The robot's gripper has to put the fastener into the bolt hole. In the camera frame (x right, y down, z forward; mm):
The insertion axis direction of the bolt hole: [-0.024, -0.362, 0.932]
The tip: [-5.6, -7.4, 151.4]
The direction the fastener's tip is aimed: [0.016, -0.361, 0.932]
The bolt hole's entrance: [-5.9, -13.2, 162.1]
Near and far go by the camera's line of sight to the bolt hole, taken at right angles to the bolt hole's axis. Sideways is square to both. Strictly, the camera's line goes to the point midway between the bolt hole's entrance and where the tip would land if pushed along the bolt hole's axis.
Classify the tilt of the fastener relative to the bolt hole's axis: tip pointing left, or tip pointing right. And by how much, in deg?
right, 2°

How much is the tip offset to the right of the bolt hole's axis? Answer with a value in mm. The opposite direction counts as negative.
0.1

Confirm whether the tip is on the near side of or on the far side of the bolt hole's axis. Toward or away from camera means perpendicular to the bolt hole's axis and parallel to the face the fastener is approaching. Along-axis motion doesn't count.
far side
